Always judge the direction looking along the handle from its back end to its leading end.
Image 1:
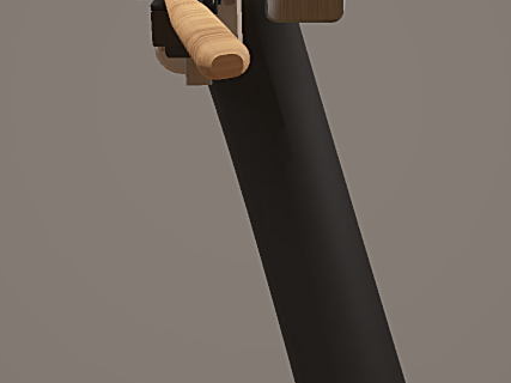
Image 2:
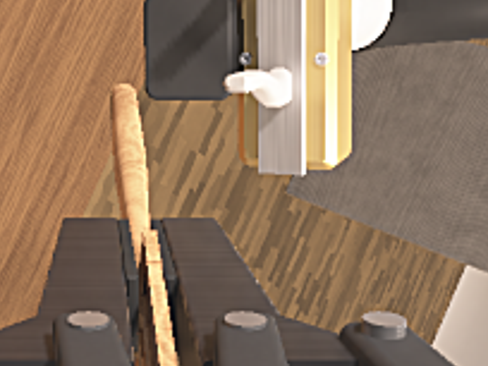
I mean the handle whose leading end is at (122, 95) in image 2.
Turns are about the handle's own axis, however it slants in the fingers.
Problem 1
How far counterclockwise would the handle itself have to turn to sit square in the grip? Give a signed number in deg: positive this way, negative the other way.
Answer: 5

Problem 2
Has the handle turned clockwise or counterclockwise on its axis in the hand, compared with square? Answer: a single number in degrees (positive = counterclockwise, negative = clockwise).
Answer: -5
